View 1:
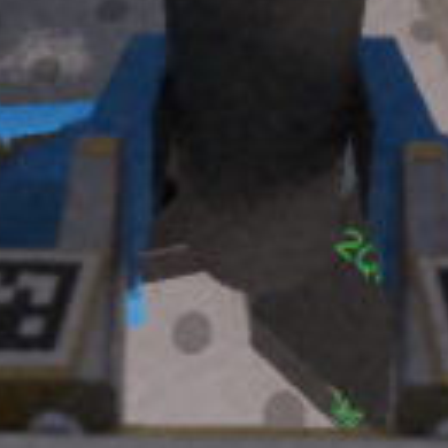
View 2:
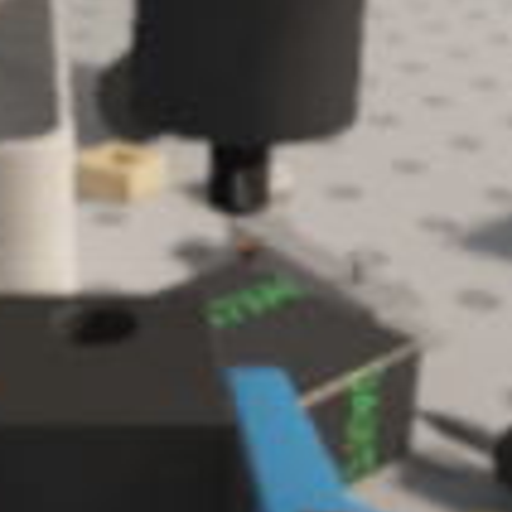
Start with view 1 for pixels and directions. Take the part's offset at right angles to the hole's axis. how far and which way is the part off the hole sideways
23.2 mm right
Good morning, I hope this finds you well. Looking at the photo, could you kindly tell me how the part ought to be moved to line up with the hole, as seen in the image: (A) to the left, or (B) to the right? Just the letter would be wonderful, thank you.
A
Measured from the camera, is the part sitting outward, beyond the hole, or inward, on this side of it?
Inward
